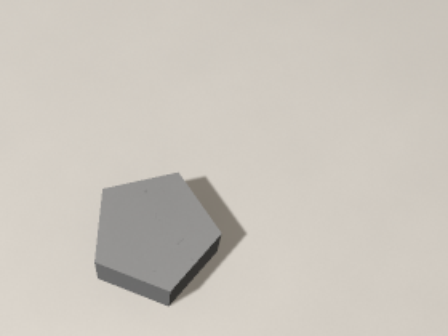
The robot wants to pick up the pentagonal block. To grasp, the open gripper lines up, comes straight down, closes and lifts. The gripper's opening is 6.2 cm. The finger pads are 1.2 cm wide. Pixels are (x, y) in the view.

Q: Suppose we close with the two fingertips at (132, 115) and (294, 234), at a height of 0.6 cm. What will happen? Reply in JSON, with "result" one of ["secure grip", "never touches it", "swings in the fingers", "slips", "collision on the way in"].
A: {"result": "never touches it"}
